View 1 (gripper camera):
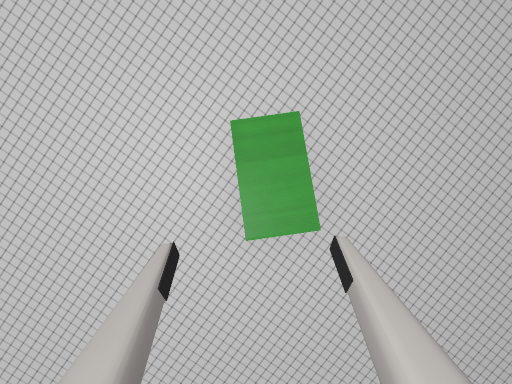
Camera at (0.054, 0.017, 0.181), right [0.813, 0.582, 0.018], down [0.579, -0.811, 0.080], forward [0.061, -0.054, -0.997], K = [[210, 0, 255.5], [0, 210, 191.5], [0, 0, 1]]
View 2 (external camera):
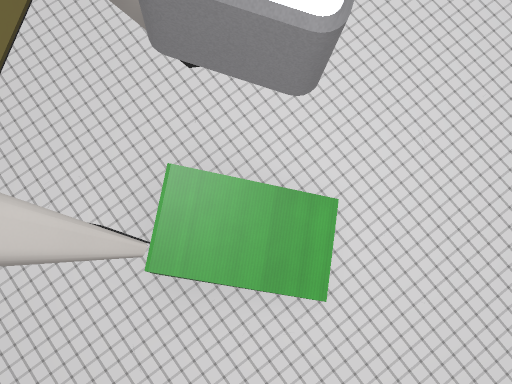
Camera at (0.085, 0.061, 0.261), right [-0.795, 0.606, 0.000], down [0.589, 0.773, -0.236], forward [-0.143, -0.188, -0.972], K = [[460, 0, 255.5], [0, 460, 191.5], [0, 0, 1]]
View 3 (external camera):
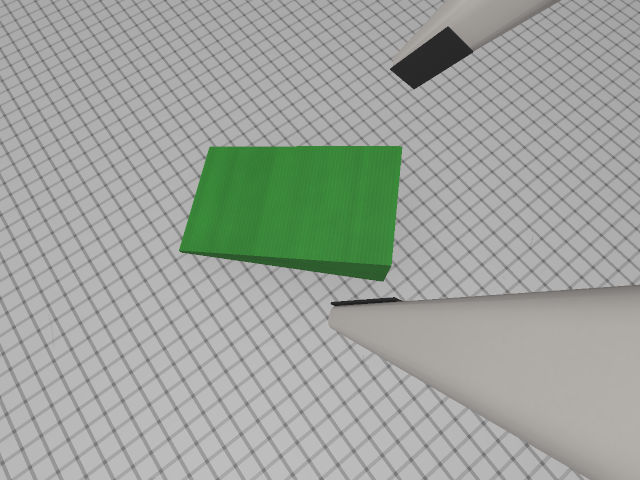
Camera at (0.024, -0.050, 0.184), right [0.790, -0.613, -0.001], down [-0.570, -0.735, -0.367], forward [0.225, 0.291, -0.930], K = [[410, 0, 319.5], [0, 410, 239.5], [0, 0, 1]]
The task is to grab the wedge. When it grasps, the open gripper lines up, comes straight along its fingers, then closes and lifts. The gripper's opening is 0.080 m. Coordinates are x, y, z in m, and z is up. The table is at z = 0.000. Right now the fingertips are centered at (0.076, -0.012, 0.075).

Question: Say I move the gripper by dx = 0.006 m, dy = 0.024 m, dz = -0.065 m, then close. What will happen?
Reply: It's held firmly, and lifts cleanly.
